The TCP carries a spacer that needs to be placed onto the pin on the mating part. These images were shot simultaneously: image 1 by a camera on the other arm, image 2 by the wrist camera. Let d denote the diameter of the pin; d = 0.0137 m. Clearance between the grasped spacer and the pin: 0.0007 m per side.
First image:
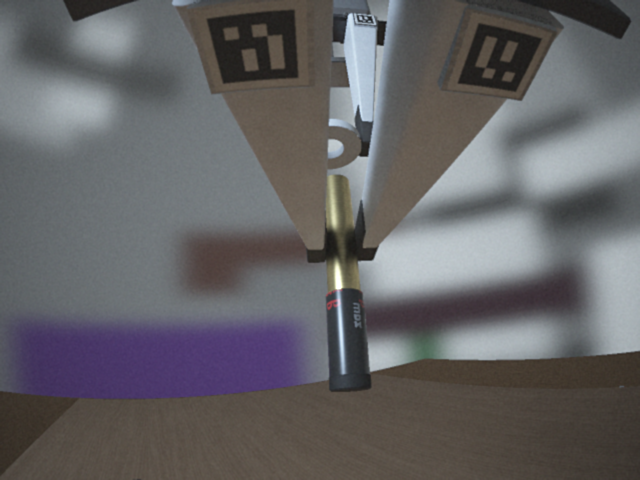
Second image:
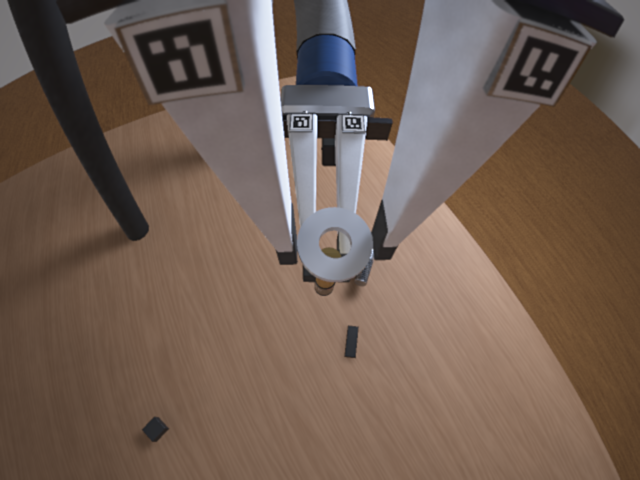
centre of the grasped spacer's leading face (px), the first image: (330, 149)
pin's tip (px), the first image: (335, 183)
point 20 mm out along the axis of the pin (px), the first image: (333, 155)
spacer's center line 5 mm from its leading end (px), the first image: (329, 142)
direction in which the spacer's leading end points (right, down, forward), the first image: [0.06, 0.87, -0.49]
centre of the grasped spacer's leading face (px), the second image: (334, 245)
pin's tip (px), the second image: (328, 259)
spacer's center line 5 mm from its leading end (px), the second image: (335, 242)
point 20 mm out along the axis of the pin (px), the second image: (330, 249)
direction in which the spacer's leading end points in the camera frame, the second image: [-0.04, 0.31, 0.95]
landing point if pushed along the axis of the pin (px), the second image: (331, 257)
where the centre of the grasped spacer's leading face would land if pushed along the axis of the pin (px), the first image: (332, 182)

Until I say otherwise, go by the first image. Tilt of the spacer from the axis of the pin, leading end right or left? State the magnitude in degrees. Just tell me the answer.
right, 1°
